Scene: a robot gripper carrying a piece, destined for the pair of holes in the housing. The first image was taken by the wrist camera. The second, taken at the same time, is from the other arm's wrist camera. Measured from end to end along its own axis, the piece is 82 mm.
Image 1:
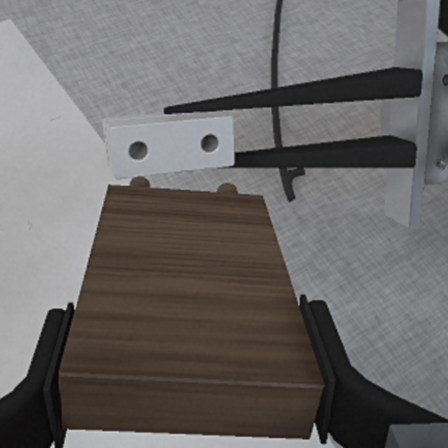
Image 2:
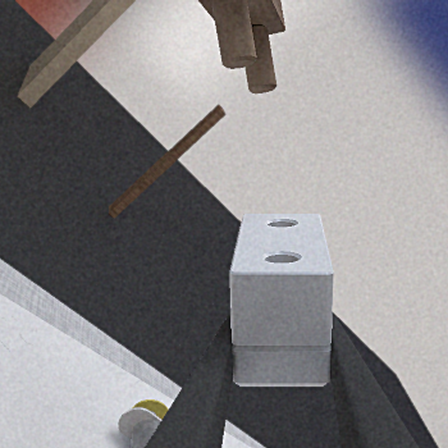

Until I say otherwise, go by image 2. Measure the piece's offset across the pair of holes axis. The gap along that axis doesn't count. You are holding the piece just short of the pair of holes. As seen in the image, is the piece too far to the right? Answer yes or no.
No
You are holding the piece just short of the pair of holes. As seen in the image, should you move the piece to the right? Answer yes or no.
Yes
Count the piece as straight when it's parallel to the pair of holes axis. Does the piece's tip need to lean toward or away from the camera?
It needs to lean away from the camera.
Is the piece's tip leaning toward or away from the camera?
It's leaning toward the camera.
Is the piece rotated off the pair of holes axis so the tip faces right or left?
right
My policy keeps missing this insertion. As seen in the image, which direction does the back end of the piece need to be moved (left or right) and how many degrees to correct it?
Right, 9 degrees
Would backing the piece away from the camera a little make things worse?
Yes
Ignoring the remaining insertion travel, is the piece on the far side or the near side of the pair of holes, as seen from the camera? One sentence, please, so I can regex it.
It is on the far side.
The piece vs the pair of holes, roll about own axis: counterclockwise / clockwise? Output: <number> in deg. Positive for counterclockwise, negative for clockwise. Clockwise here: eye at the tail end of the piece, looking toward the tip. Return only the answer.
-6
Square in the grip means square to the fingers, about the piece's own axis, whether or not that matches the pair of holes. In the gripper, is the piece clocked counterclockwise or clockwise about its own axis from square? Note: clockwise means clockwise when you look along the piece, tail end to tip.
clockwise
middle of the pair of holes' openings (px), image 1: [175, 147]
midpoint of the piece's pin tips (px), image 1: [183, 188]
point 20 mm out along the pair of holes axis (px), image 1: [189, 159]
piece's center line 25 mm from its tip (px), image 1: [184, 230]
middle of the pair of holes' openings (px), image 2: [281, 238]
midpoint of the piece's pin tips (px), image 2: [252, 79]
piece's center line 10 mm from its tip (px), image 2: [244, 28]
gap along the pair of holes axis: 31.9 mm
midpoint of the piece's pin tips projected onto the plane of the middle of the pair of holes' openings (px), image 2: [255, 231]
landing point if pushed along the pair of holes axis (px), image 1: [161, 164]
